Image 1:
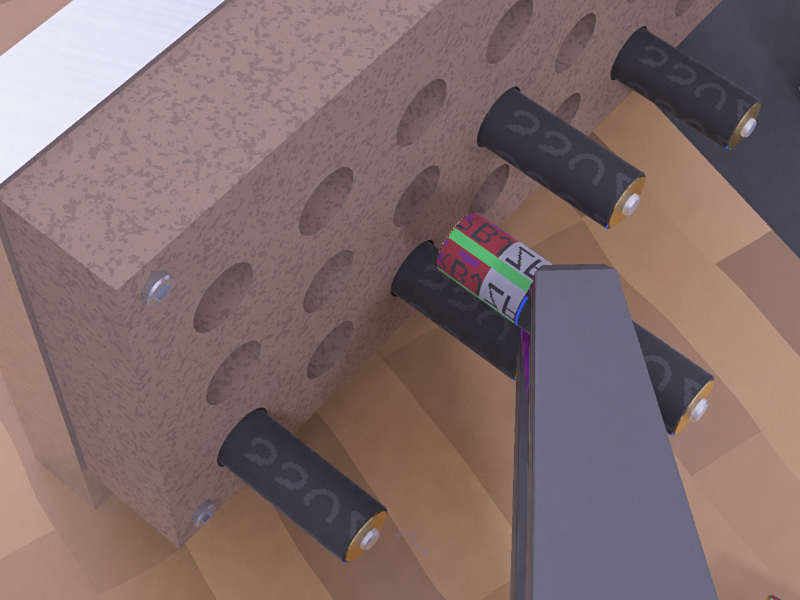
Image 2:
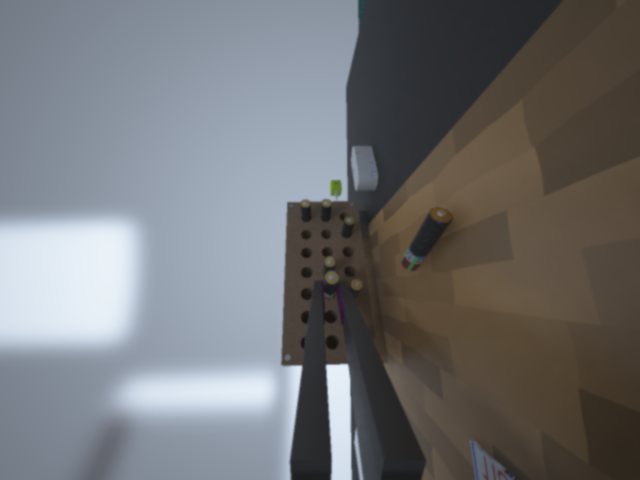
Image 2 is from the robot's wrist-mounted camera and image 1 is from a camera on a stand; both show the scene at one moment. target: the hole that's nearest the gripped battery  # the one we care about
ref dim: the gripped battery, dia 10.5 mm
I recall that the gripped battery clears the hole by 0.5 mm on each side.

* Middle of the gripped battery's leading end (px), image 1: (456, 239)
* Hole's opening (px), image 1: (416, 196)
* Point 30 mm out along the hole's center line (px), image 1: (570, 303)
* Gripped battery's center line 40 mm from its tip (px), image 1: (671, 391)
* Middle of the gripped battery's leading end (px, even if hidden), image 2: (328, 293)
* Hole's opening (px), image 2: (329, 293)
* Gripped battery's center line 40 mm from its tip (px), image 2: (331, 279)
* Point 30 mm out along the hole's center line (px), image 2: (331, 283)
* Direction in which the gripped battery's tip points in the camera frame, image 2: [0.00, 0.45, 0.89]
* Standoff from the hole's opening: 10.5 mm
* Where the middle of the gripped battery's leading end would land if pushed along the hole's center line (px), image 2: (328, 296)
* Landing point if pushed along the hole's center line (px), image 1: (404, 203)

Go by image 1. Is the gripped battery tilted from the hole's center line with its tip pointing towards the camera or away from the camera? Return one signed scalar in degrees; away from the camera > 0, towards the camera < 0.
0

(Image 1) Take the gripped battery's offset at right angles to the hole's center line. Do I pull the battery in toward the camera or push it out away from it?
Push it out away from the camera, 2.9 mm.

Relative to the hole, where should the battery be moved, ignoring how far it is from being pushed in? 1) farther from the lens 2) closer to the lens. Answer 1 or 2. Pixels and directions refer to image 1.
1

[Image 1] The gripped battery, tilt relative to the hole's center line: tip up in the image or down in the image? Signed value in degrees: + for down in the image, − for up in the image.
0

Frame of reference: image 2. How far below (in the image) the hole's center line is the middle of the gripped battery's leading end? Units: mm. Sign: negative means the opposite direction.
3.2

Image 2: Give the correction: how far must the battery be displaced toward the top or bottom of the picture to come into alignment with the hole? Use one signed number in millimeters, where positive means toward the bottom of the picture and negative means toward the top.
-3.2 mm
